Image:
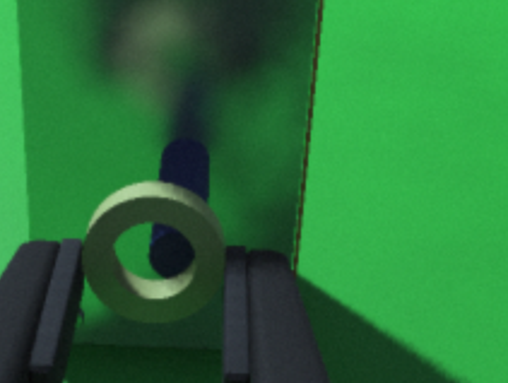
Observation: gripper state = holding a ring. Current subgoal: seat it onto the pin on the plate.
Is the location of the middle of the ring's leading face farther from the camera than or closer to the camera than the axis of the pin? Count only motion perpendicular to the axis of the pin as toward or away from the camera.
closer
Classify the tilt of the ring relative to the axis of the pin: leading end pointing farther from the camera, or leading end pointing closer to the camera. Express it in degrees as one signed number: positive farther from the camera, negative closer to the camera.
5
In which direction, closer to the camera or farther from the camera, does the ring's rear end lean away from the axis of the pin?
closer
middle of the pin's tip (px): (177, 257)
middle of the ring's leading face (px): (155, 244)
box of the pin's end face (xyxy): [148, 232, 206, 281]
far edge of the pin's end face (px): (174, 281)
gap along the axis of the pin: 1.8 mm
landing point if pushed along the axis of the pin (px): (156, 235)
